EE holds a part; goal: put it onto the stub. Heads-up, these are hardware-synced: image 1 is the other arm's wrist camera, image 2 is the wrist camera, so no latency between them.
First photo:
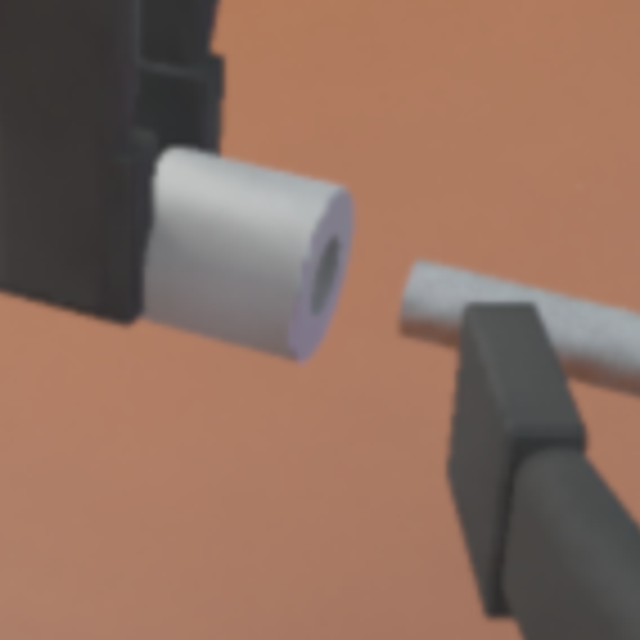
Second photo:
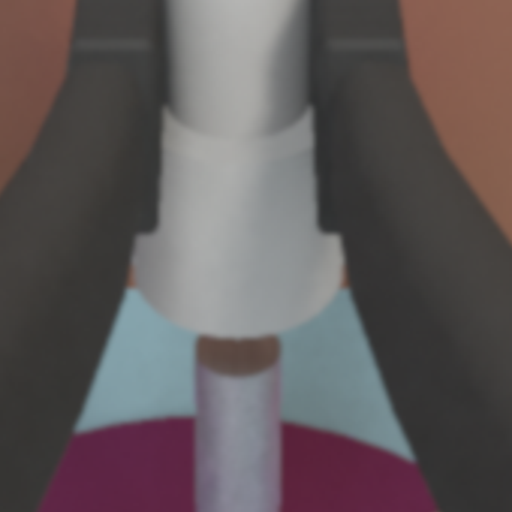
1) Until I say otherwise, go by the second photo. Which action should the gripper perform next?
It's lined up and straight, so guide it straight on.
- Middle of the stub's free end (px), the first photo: (410, 297)
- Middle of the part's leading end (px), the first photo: (325, 276)
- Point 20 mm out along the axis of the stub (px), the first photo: (213, 247)
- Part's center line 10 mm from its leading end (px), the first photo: (228, 251)
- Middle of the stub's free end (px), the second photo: (237, 347)
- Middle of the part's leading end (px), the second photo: (237, 269)
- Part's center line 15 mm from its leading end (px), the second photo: (237, 121)
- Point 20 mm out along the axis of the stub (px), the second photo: (237, 156)
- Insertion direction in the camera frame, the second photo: [0.00, 0.87, 0.49]
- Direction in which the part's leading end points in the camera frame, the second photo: [0.00, 0.87, 0.49]
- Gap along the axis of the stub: 8 mm
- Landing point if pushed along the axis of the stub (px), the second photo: (237, 347)
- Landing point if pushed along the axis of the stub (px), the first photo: (410, 297)
